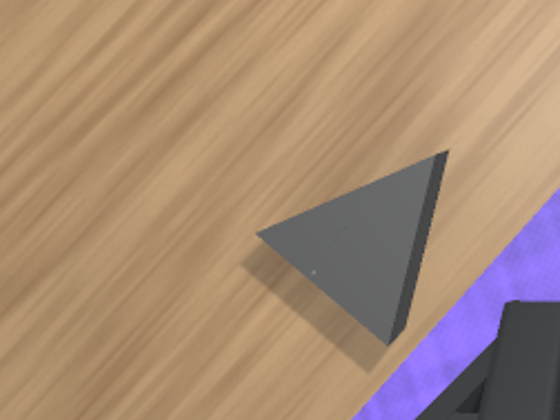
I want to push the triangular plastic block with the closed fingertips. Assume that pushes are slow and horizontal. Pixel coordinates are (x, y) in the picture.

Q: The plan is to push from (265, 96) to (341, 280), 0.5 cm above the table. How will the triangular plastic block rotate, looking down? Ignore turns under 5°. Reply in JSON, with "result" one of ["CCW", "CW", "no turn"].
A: {"result": "CCW"}
